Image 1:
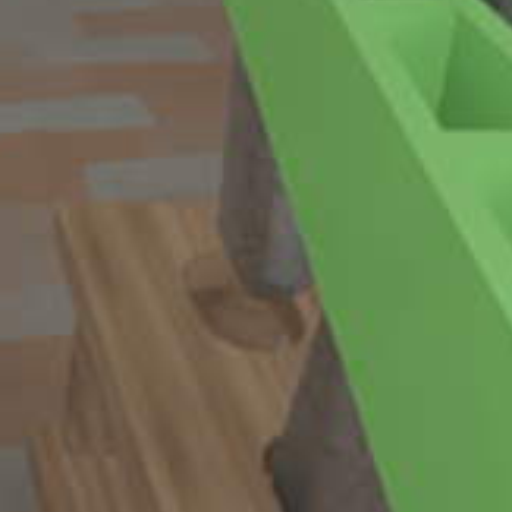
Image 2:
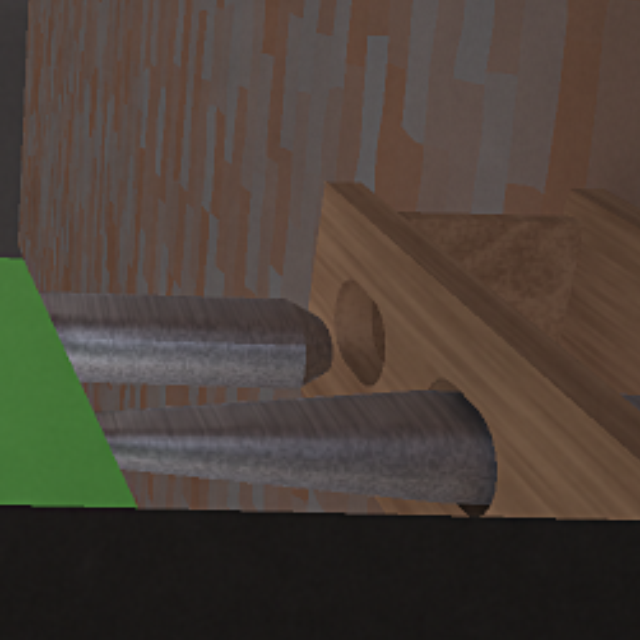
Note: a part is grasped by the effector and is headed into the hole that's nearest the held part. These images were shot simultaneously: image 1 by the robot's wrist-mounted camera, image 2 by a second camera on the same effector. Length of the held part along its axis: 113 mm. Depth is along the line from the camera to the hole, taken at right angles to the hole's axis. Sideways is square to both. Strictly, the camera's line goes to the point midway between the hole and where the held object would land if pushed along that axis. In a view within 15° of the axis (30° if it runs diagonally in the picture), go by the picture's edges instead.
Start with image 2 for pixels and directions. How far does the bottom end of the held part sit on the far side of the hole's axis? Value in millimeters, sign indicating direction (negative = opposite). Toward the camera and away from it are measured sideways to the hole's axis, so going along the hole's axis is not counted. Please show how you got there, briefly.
Image 2: leading end at (322, 344), hole at (358, 331)
Image 1: leading end at (265, 279), hole at (241, 299)
Let g be the gap along the axis, d the offset away from image 2's camera, and s the offset downward in image 2
s ≈ 1.6 mm
In image 2 it looks 4.3 mm out along the axis: 0.92 g + 0.38 d = 4.3
In image 1 it looks 1.9 mm across the axis (right is positive): -0.77 d - 0.64 s = 1.9
Solving: g = 6.2 mm, d = -3.8 mm
Answer: -3.8
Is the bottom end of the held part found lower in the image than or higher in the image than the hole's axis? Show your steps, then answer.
Leading end at (322, 344), hole at (358, 331)
Gap along the axis ≈ 6.2 mm
Pushed straight in, it lands at (371, 345)
Its miss has a component of 13.0 px down in the image
Scale that way ≈ 7.98 px/mm
Offset = 13.0 / 7.98 = 1.6 mm
Answer: lower
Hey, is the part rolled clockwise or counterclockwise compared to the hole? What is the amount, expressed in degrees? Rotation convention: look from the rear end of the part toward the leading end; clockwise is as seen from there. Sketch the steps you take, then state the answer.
Across its leading end, its midline runs from (320, 363) to (325, 324)
Matched to the hole, that would run from (320, 363) to (325, 324)
So it's rolled about 0°
Answer: 0°
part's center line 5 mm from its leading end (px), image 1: (269, 238)
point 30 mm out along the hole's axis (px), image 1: (283, 63)
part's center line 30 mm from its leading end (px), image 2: (82, 336)
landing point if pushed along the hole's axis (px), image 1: (256, 326)
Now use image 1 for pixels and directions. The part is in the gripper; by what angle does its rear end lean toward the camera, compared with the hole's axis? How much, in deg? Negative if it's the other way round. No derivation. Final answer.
-3
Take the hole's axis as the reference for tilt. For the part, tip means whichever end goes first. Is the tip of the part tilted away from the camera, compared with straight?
No
